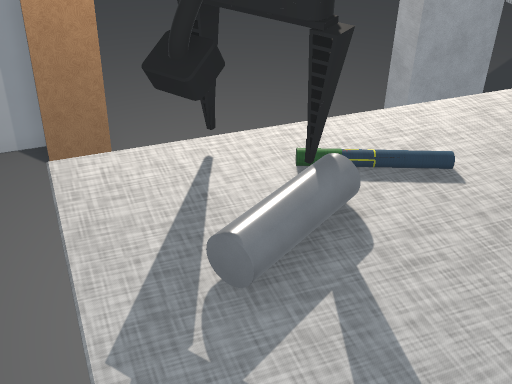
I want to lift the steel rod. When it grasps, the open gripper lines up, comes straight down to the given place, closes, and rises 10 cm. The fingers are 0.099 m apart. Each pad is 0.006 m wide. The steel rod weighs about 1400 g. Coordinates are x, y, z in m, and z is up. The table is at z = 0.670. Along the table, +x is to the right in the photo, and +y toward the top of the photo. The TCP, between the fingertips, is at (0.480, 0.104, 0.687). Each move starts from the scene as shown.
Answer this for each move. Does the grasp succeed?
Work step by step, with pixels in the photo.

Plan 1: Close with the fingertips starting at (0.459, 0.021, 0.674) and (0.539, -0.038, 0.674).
Open fingertips: (231, 208) and (340, 257)
Their height above the table: 0.004 m
Way in: clear.
The fingers overlap it by 0.036 m from their tips.
Width at the pads: 0.040 m
Once gripped, the pads press on it head-on.
Weight: about 1400 g
Center of mass: (289, 214), 0.003 m horizontally from the middle of where it's gripped
The pads can hold that.
Answer: Yes.

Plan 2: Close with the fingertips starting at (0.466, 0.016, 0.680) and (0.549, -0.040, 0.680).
Open fingertips: (241, 206) and (355, 252)
Their height above the table: 0.010 m
Way in: clear.
The fingers overlap it by 0.031 m from their tips.
Width at the pads: 0.040 m
Once gripped, the pads press on it head-on.
Weight: about 1400 g
Center of mass: (289, 214), 0.001 m horizontally from the middle of where it's gripped
The pads can hold that.
Answer: Yes.
